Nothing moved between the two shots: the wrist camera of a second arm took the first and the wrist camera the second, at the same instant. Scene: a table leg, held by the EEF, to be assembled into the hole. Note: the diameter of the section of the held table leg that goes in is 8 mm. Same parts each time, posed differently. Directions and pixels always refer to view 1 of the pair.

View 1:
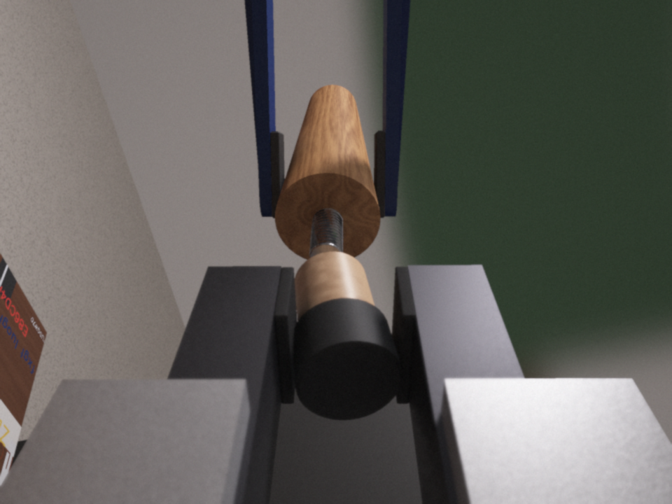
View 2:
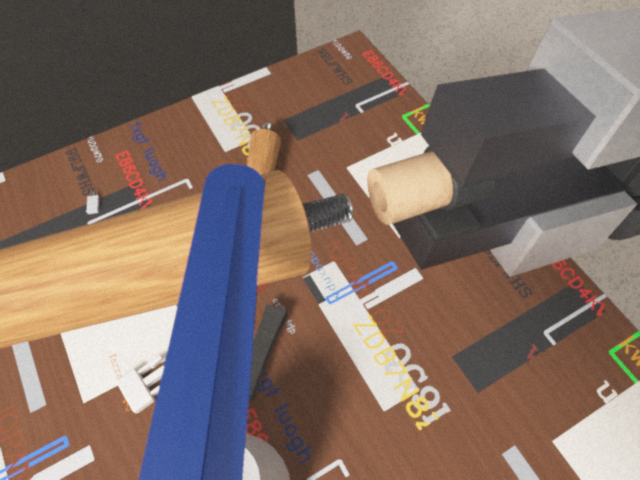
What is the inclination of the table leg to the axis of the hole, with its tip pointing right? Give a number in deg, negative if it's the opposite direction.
-8
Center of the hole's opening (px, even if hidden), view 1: (330, 282)
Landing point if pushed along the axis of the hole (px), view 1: (330, 282)
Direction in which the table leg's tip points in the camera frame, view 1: [-0.01, 0.56, -0.83]
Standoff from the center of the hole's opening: 9.9 mm

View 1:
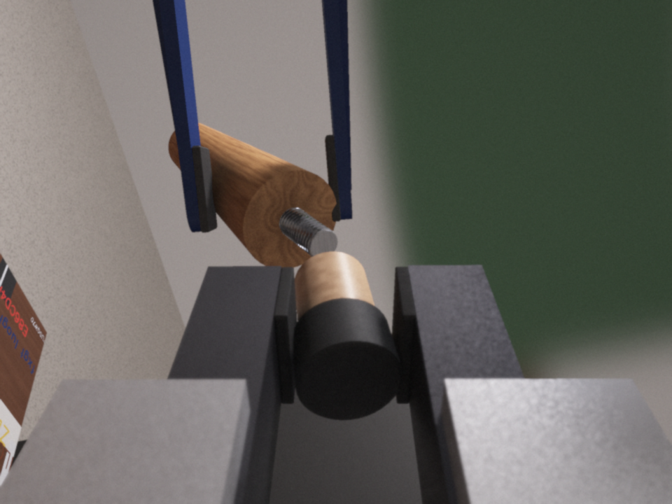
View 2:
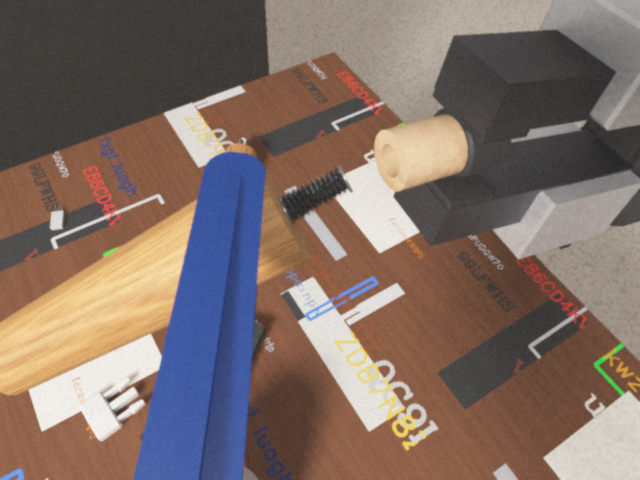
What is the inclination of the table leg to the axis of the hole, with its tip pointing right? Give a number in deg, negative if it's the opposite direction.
25
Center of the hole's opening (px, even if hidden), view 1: (330, 282)
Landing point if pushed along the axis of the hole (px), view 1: (330, 276)
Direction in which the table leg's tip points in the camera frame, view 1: [0.51, 0.38, -0.77]
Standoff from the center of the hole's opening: 13.1 mm
